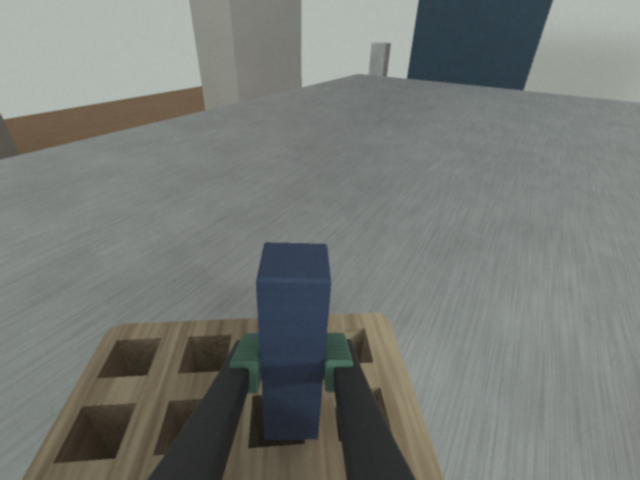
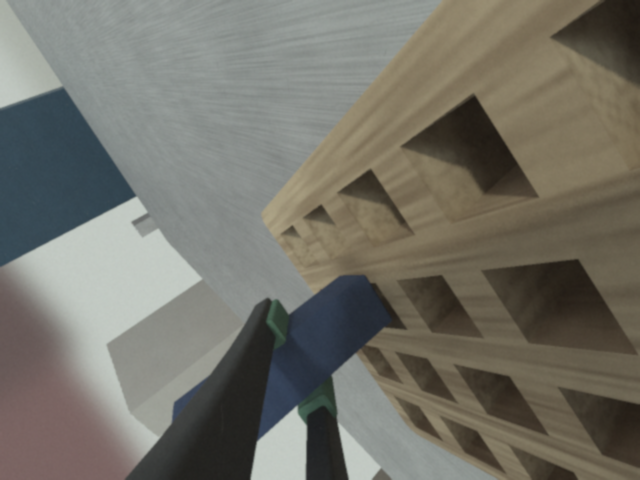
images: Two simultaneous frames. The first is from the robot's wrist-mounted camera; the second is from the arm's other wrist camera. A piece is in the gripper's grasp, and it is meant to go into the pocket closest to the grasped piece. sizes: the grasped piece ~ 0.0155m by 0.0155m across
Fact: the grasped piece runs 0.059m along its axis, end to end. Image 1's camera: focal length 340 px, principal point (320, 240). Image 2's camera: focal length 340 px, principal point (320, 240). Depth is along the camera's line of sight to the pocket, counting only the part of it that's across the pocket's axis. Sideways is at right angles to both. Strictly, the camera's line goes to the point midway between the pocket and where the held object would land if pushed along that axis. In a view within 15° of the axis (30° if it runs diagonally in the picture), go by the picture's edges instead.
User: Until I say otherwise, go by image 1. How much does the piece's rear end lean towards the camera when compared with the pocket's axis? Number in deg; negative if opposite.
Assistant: -2.3
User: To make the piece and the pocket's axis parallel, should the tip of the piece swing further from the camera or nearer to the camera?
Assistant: further
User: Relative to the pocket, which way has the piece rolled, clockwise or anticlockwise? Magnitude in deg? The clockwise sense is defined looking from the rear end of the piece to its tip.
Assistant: clockwise, 3.2 degrees
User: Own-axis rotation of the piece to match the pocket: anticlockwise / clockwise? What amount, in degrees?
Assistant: anticlockwise, 3.2 degrees
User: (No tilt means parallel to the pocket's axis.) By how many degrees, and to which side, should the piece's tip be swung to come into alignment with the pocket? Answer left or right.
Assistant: 1.7 degrees, right
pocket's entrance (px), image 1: (277, 418)
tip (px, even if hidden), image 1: (292, 415)
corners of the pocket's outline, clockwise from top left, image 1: (252, 395), (302, 392), (305, 444), (247, 448)
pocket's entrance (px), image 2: (376, 306)
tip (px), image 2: (366, 295)
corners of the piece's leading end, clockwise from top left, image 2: (343, 275), (365, 275), (391, 316), (366, 312)
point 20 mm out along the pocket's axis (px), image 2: (328, 351)
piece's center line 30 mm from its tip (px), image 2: (286, 361)
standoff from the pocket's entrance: 0.6 mm
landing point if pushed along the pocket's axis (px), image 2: (367, 293)
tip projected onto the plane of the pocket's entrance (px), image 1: (292, 416)
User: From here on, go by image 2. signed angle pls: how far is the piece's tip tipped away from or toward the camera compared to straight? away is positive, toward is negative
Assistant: -1.7°
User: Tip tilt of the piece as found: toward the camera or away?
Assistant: As found, the tip is tilted 1.7° toward the camera.
